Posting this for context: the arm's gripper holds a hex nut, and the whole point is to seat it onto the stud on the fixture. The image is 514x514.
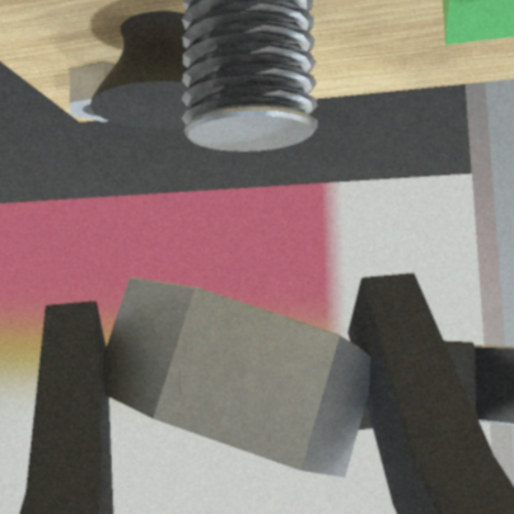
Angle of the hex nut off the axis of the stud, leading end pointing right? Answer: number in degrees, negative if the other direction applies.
18

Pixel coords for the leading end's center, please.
(252, 316)

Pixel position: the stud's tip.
(249, 134)

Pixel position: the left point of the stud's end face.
(188, 136)

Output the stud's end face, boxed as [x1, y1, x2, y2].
[188, 115, 311, 151]

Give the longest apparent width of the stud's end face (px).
123 px

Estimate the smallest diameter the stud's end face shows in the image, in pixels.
35 px

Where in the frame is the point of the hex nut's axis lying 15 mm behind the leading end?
(220, 418)

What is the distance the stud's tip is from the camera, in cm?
12.0 cm

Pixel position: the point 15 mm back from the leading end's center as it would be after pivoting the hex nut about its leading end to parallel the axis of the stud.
(253, 424)

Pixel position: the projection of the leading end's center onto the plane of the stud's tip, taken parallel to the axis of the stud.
(248, 136)
